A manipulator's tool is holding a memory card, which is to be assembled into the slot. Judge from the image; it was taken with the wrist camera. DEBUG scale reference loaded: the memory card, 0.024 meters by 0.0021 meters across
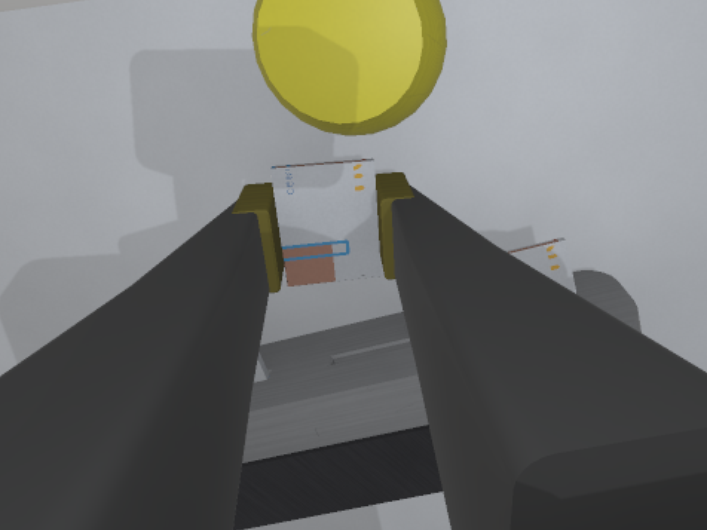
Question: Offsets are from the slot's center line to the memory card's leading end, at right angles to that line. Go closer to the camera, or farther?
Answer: Closer.

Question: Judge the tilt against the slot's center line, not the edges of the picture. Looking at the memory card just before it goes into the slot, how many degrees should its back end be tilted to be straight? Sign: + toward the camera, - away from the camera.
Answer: -8°

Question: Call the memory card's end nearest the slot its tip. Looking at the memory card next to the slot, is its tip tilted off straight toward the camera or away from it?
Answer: Its tip is tilted off away from the camera.

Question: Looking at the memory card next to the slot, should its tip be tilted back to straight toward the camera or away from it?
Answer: Its tip should be tilted back toward the camera.

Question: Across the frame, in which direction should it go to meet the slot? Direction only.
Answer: right

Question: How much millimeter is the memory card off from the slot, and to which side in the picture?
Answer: 3.3 mm to the left

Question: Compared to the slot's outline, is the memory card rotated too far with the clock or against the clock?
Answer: against

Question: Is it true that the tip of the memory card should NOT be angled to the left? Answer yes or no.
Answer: yes
